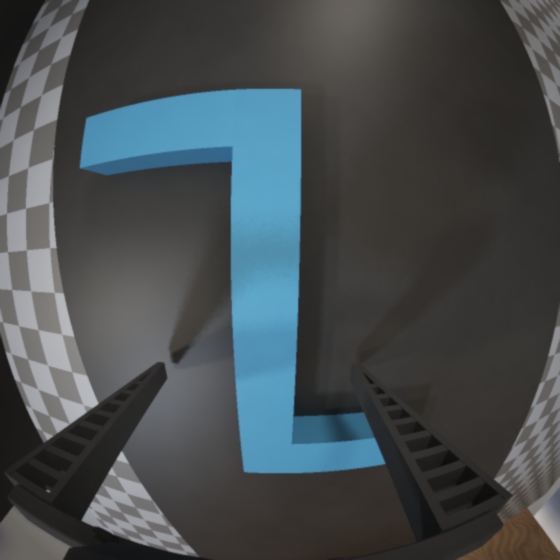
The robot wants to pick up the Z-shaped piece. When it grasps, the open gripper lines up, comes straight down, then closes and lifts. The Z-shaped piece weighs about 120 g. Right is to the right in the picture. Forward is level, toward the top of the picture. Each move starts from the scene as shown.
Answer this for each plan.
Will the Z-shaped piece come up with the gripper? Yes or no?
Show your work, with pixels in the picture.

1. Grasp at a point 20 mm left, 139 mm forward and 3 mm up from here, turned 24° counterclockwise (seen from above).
Open fingertips: (122, 99) and (296, 23)
Their height above the table: 10 mm
Way in: clear.
Between the pads: nothing. They close 7 mm to the side of it.
Answer: No

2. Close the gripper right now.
Open fingertips: (166, 370) and (350, 371)
Their height above the table: 7 mm
Way in: clear.
The fingers overlap it by 14 mm from their tips.
Width at the pads: 22 mm
Once gripped, the pads press on it head-on.
Weight: about 120 g
Center of mass: (265, 312), 30 mm horizontally from the middle of where it's gripped
The pads can hold that.
Answer: Yes

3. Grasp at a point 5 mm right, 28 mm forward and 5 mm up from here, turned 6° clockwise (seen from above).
Open fingertips: (162, 305) and (370, 325)
Their height above the table: 11 mm
Way in: clear.
The fingers overlap it by 9 mm from their tips.
Width at the pads: 22 mm
Once gripped, the pads press on it about 5° from head-on.
Weight: about 120 g
Center of mass: (265, 312), 1 mm horizontally from the middle of where it's gripped
The pads can hold that.
Answer: Yes
